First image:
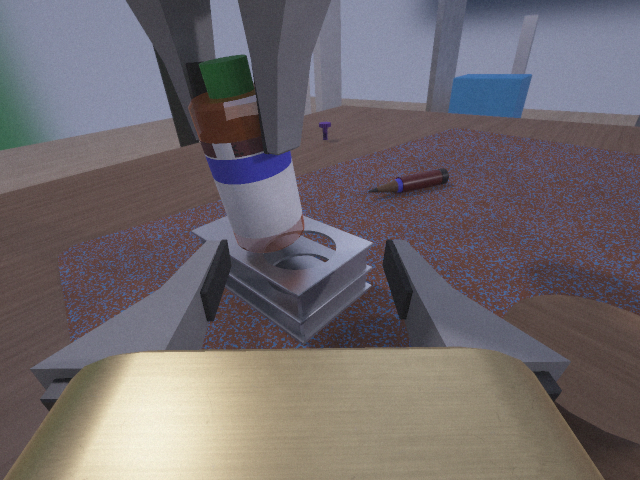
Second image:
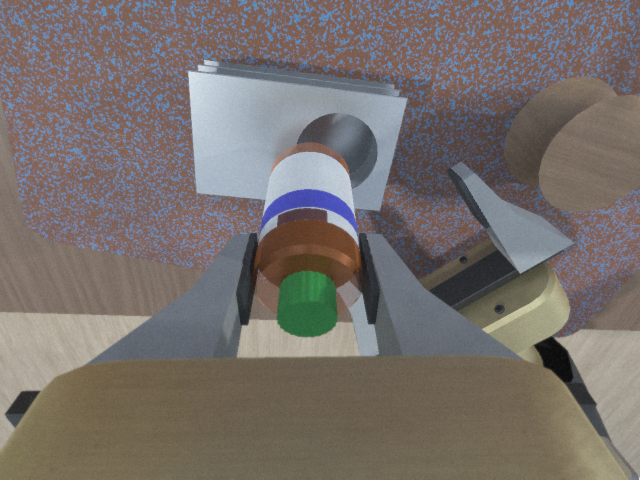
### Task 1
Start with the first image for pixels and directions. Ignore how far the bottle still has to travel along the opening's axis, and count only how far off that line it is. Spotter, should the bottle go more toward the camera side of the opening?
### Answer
Yes
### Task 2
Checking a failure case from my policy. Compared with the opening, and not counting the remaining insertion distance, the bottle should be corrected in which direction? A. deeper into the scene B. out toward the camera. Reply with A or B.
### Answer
B
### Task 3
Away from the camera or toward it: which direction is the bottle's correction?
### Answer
Toward the camera.
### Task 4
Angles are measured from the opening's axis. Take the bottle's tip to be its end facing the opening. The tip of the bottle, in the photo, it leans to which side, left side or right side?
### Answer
right
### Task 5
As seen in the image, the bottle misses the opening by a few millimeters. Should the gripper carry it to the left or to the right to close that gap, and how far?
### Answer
To the right, 15 mm
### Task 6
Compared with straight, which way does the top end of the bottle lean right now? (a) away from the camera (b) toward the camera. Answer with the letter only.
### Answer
b
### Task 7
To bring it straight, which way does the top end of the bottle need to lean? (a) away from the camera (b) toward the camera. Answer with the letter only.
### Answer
a
